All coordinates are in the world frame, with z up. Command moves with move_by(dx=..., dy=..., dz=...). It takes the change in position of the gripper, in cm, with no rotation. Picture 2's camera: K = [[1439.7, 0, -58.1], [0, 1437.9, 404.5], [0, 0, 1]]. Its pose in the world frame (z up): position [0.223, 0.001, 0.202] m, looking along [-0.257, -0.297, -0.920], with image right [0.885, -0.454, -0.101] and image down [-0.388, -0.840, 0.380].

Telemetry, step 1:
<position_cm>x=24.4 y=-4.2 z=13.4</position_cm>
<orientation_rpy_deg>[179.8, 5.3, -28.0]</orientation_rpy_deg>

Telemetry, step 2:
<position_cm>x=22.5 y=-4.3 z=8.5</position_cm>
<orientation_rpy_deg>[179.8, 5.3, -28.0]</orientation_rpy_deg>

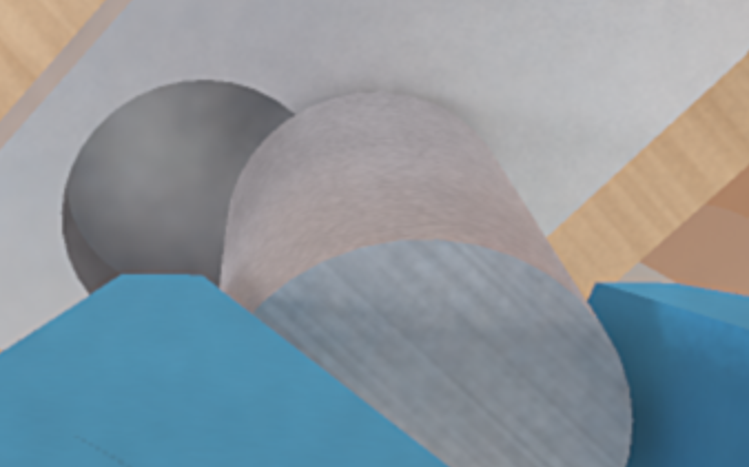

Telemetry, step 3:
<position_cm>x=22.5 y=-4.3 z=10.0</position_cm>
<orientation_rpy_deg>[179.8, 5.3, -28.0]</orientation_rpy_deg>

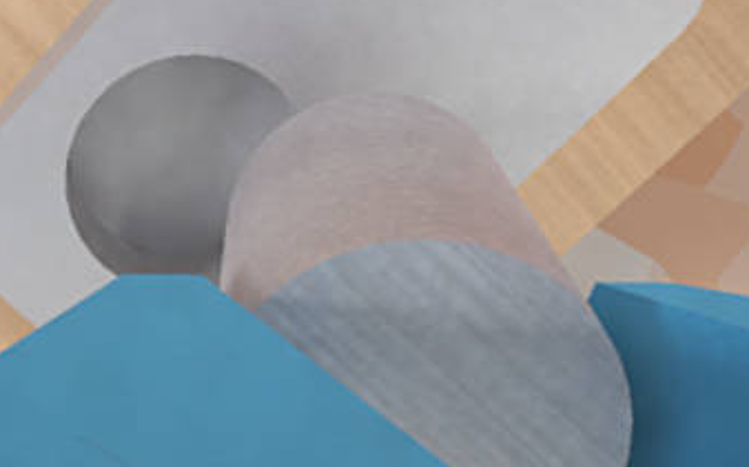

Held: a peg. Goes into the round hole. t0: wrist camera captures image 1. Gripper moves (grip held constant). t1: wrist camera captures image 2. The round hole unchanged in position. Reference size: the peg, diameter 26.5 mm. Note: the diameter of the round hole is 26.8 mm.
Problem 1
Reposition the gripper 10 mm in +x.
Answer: move_by(dx=1.0, dy=0.0, dz=0.0)
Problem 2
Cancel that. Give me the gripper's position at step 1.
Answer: x=24.4 y=-4.2 z=13.4
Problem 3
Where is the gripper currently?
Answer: x=22.5 y=-4.3 z=10.0
